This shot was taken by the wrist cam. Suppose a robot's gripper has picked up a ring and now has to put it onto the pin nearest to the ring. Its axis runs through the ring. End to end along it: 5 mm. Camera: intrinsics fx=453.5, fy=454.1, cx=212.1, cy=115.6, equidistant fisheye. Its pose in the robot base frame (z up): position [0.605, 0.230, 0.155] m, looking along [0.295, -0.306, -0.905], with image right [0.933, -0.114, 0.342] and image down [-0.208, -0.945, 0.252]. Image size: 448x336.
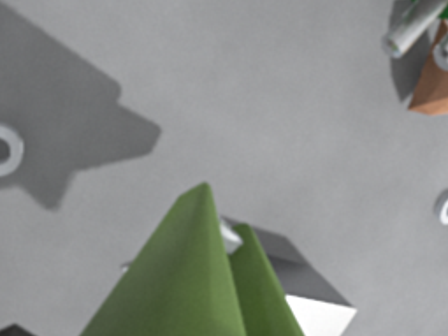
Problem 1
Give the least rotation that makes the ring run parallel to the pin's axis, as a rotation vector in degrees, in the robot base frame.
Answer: [0, 0, 0]

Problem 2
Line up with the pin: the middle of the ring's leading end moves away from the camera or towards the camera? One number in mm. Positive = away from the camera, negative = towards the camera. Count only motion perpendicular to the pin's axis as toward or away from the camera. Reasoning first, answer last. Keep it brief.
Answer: Leading end at (222, 221), pin at (387, 50)
Gap along the axis ≈ 78.9 mm
Pushed straight on, it lands at (393, 48)
Its miss has a component of 5.6 px towards the camera
Scale that way ≈ 1.3 px/mm
Offset = 5.6 / 1.3 = 4.3 mm
So: +4.3

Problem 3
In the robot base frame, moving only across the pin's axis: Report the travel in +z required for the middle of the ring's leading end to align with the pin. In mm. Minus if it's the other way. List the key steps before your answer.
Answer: Move down in the image ≈ -0.7 mm, along [0.45, -0.69, 0.57]
Move away from the camera ≈ 4.3 mm, along [0.31, -0.48, -0.82]
z: -0.7 × 0.57 + 4.3 × -0.82 = -3.9 mm
So: -3.9

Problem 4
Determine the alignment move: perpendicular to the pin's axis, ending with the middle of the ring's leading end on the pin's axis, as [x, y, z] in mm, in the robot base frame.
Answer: [1.1, -1.6, -3.9]

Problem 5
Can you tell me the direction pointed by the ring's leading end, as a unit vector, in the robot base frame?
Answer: [0.84, 0.54, 0.00]

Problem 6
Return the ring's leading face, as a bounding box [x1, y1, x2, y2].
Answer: [202, 200, 242, 242]

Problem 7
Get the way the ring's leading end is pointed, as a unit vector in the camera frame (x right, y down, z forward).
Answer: [0.72, -0.69, 0.08]

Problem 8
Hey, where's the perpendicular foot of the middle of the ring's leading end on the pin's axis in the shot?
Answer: (221, 219)
